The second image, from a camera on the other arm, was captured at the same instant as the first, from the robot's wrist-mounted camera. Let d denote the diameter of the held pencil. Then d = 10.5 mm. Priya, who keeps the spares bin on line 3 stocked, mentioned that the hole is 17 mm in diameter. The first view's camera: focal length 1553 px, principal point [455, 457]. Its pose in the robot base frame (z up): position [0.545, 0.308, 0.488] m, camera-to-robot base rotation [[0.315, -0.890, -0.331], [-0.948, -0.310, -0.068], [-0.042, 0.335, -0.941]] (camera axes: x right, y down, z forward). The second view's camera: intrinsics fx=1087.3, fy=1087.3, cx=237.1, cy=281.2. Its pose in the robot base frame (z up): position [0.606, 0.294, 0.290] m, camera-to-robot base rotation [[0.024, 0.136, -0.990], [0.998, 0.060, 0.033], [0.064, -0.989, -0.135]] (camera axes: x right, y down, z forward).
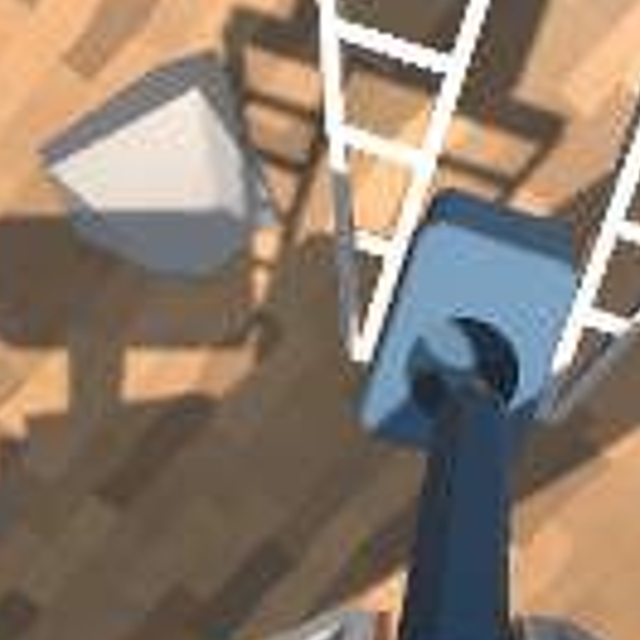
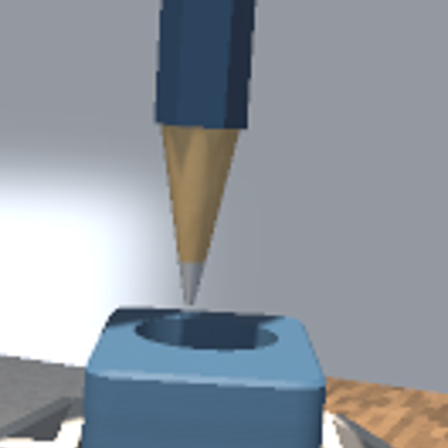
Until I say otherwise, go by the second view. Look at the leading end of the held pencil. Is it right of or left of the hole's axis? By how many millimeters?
left, 2 mm

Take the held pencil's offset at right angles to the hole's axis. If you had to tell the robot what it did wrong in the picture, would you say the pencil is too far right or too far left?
I'd say it's too far left.
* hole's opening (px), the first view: [462, 372]
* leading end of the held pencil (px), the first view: [476, 380]
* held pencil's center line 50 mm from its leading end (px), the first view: [467, 489]
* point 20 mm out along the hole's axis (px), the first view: [457, 409]
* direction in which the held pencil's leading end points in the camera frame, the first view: [0.04, -0.30, 0.95]
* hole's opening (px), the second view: [206, 333]
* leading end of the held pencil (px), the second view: [189, 305]
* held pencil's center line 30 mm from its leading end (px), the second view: [205, 42]
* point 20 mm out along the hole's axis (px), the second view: [217, 163]
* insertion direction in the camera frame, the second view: [-0.07, 0.98, 0.17]
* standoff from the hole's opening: 3 mm
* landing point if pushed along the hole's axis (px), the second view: [187, 333]
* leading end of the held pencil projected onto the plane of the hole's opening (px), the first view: [477, 374]
